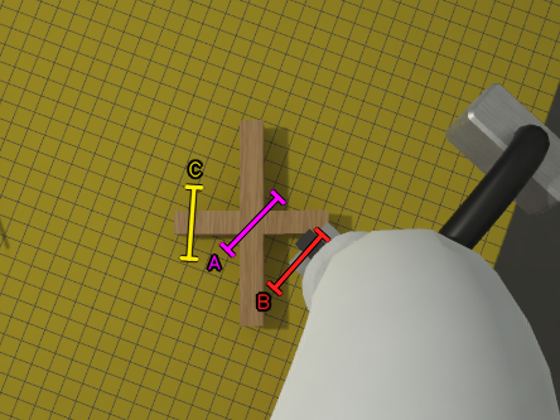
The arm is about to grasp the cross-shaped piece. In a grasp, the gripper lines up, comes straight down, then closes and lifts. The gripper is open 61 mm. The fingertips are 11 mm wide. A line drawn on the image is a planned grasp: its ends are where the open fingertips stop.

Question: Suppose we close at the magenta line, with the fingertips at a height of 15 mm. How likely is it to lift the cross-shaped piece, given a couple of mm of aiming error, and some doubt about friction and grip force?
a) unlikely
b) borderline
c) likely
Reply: c
